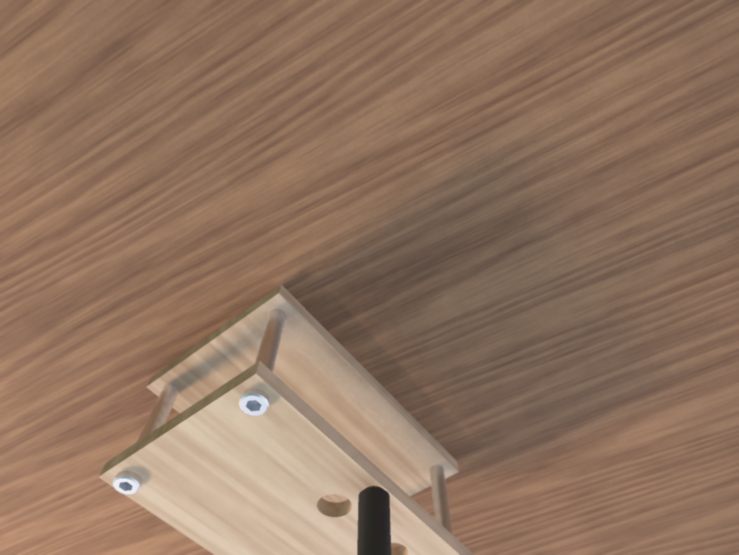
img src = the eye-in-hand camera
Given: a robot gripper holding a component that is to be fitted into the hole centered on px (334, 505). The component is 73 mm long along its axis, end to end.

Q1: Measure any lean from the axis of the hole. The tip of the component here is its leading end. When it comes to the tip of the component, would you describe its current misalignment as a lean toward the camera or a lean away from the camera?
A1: Toward
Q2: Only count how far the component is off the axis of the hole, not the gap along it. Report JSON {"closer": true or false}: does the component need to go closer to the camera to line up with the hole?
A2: {"closer": false}
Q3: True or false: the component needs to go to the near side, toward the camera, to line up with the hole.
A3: False
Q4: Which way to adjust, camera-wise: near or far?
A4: Far.
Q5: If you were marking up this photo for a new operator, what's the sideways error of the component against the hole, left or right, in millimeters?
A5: Right, 10.2 mm
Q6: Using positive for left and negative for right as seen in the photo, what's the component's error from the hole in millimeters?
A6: -10.2 mm
